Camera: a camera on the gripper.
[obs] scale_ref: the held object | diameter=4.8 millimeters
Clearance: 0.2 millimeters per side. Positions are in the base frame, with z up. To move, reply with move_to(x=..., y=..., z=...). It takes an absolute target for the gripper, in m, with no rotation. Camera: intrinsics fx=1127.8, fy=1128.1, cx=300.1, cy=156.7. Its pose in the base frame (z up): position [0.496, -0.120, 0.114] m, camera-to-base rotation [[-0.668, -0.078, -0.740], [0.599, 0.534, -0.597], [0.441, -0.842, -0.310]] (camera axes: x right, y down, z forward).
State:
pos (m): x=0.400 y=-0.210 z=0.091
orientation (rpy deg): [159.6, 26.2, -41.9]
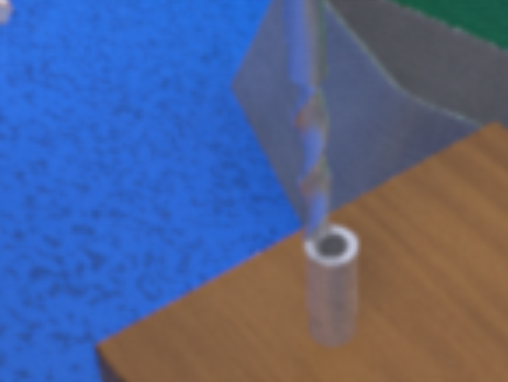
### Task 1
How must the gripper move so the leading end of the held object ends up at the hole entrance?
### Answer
move_to(x=0.397, y=-0.209, z=0.090)
